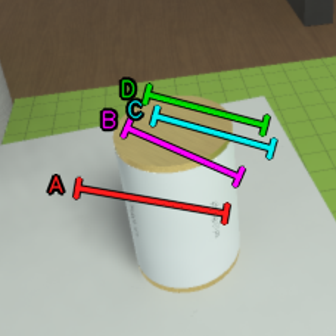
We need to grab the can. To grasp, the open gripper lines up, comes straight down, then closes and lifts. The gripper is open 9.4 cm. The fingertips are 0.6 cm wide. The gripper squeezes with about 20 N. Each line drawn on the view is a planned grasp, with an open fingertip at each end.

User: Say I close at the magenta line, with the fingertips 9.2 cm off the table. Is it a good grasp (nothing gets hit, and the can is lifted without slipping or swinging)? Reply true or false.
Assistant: true
